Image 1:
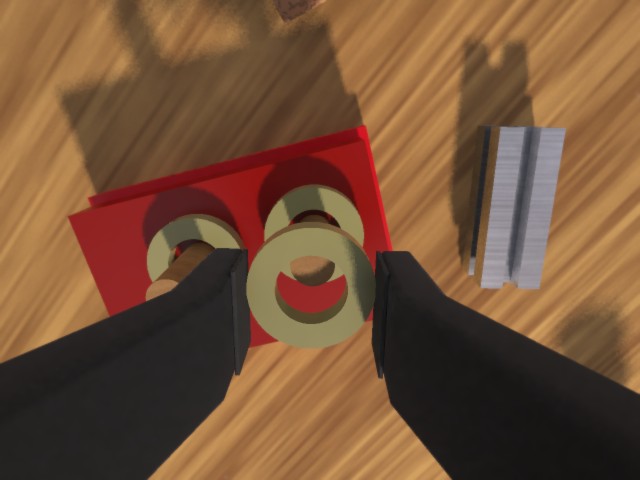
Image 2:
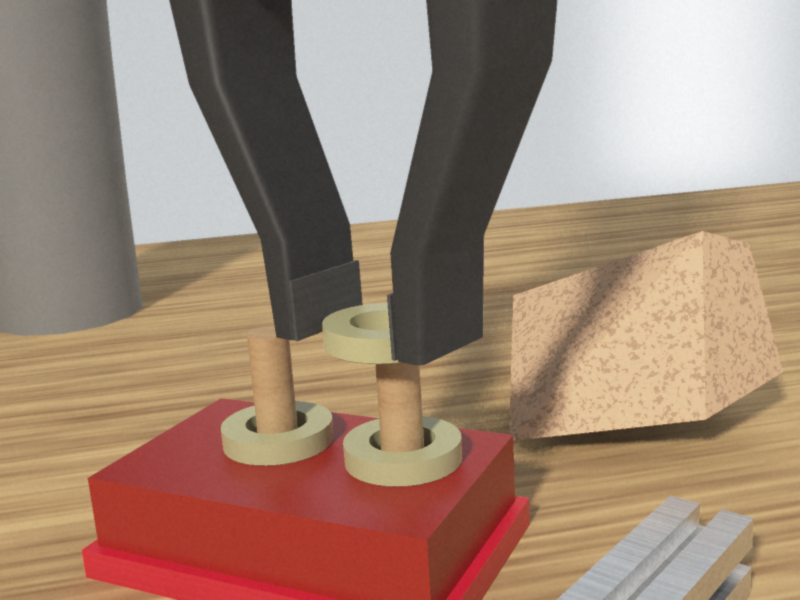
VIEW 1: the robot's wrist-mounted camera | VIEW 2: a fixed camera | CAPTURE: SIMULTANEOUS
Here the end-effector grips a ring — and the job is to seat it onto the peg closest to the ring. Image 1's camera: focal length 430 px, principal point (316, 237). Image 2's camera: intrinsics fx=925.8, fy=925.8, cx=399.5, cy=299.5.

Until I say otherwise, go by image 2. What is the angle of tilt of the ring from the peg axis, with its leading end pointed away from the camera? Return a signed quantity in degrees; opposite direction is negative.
0
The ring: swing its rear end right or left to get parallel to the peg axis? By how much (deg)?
1 degree left
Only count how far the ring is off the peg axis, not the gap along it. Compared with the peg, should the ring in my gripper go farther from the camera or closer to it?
It should go farther from the camera.
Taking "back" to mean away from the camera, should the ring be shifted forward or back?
back
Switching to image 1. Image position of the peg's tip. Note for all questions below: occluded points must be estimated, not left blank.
(312, 265)
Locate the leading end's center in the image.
(311, 281)
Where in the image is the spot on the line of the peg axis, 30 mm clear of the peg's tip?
(309, 323)
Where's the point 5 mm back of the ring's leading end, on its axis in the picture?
(311, 288)
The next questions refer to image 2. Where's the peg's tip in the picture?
(396, 343)
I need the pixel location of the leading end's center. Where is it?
(385, 343)
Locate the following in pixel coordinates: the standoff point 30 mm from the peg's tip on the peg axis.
(388, 222)
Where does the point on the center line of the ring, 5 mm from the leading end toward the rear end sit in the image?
(384, 324)
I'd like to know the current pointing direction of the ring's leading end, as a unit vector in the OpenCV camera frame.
[0.04, 0.96, 0.27]
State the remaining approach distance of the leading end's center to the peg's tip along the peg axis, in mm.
0.9 mm
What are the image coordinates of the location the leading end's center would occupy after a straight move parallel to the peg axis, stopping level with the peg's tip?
(385, 347)
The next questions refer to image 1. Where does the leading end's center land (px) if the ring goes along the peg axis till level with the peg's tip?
(311, 279)
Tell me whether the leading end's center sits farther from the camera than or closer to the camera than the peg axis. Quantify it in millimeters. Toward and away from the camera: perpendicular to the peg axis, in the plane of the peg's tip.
3.7 mm farther
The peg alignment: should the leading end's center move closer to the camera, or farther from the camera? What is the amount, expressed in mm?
3.7 mm closer
